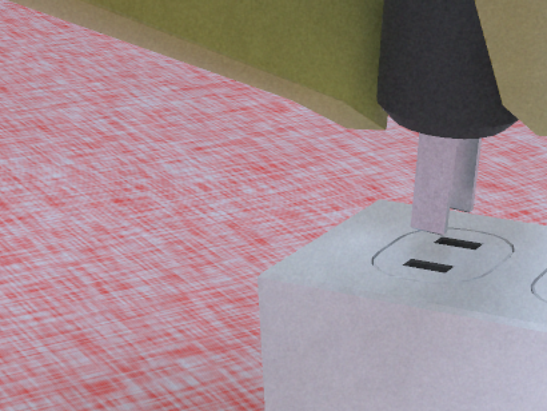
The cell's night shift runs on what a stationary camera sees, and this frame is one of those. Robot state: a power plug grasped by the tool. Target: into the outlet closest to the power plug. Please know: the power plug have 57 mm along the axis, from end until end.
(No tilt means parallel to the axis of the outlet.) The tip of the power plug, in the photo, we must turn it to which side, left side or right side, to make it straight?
right
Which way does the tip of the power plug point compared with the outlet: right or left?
Left
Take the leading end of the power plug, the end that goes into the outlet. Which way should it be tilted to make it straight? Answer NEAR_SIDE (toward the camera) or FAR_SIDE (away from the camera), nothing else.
NEAR_SIDE
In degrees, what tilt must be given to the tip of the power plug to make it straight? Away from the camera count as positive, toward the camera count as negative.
-2°
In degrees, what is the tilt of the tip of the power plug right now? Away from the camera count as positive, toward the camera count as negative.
+2°
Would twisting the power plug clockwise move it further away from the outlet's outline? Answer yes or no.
No
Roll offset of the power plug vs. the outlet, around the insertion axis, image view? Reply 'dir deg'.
ccw 3
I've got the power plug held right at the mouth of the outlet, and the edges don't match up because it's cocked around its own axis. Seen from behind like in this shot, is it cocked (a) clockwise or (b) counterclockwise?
b
